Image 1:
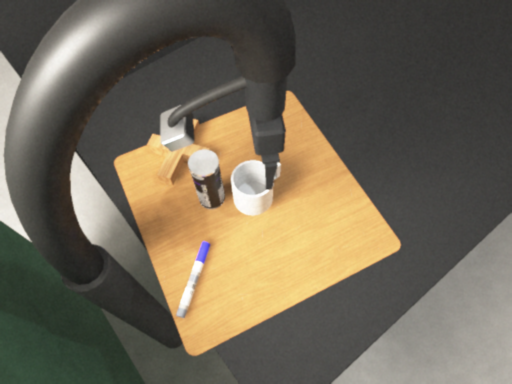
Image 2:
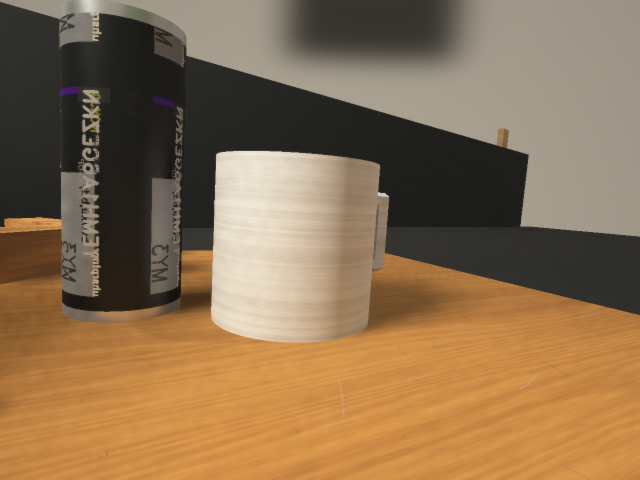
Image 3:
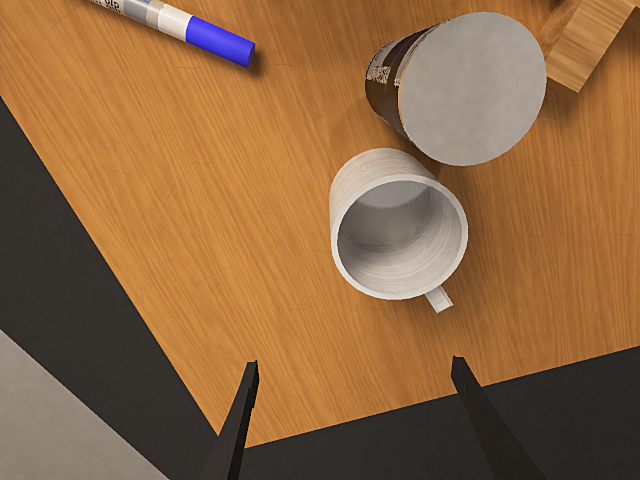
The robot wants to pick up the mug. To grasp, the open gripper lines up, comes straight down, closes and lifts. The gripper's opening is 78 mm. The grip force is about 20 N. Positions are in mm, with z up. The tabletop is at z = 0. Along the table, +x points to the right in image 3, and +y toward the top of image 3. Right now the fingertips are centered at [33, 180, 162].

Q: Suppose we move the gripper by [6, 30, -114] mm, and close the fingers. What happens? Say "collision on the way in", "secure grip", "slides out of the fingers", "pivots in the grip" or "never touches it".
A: secure grip

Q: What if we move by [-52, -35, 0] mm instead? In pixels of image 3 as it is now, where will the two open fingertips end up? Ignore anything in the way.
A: [145, 432] and [322, 428]
